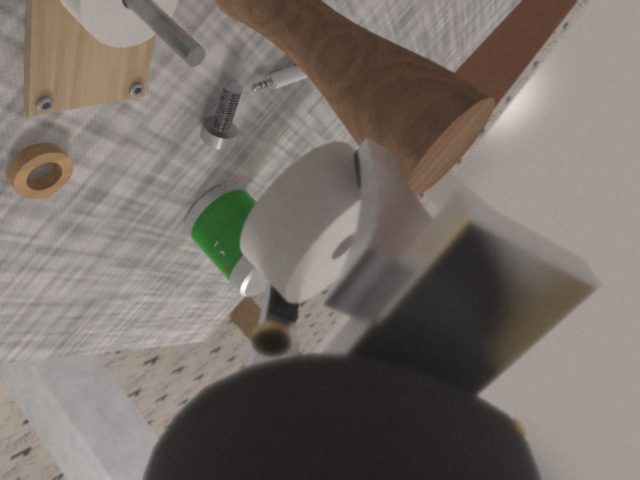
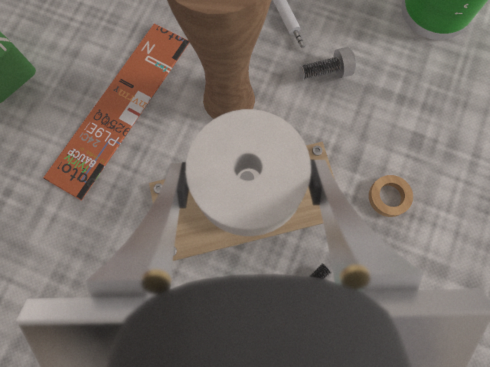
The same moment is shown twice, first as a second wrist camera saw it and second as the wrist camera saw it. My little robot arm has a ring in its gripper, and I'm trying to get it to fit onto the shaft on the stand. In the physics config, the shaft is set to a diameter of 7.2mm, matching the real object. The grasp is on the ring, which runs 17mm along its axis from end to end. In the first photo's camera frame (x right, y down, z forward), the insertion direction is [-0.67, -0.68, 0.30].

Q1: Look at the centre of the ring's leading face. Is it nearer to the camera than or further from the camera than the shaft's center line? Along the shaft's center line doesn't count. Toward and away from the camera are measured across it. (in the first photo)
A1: nearer
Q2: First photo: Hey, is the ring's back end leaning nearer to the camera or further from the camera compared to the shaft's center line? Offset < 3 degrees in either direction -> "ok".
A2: ok
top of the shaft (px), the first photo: [196, 57]
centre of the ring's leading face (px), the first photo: [298, 202]
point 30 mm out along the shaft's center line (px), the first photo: [256, 115]
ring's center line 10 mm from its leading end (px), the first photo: [326, 228]
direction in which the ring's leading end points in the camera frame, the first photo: [-0.68, -0.66, 0.32]
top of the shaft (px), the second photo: [247, 177]
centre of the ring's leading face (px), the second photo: [248, 180]
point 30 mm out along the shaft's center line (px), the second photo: [247, 159]
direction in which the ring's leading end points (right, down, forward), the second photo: [0.03, 0.26, 0.97]
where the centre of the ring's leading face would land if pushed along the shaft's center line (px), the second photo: [247, 216]
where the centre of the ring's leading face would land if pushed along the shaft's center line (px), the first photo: [146, 50]
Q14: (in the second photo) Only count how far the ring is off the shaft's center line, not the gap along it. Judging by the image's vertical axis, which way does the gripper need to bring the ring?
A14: Up
